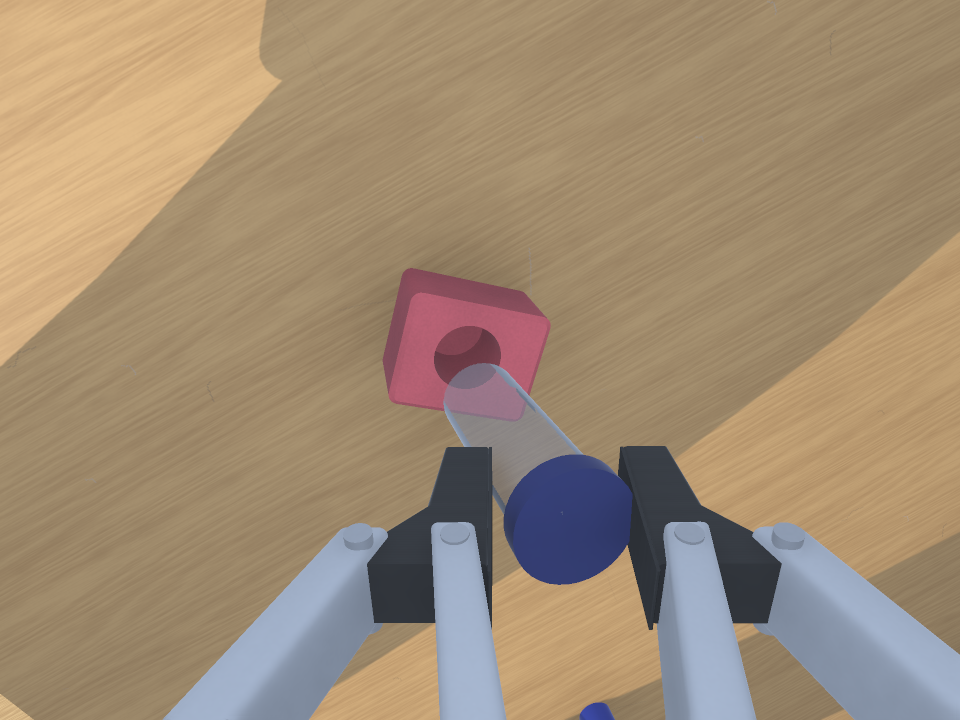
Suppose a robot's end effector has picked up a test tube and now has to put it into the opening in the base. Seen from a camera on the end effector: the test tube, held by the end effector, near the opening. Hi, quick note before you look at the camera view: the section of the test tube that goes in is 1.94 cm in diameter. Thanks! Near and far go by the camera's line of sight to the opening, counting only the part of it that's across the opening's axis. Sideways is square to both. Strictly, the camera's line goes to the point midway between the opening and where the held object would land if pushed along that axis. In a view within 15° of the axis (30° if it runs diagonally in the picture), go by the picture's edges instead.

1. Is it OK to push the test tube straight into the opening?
No. Tilt the test tube's rear end 6° to the left, pivoting on its leading end. Shift the test tube 1.6 mm to the right. Then guide it straight in.
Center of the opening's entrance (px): (467, 358)
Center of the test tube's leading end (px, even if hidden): (479, 397)
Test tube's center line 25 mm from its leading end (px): (510, 439)
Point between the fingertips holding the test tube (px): (554, 473)
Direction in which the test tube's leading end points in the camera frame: [-0.28, -0.32, 0.91]
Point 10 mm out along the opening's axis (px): (474, 371)
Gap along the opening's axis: 25.9 mm
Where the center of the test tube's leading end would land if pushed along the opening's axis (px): (462, 359)
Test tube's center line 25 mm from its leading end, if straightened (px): (501, 445)
